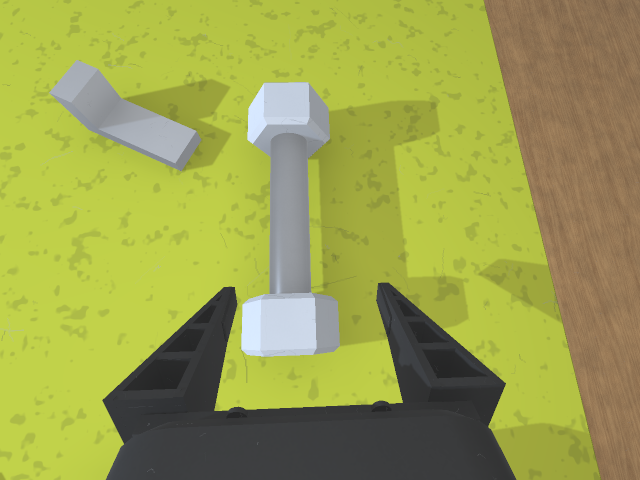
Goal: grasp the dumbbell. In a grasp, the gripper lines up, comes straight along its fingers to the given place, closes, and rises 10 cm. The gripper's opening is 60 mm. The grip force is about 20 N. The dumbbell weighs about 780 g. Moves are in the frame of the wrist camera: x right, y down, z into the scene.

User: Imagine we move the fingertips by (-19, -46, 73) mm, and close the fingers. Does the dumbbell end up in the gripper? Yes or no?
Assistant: Yes
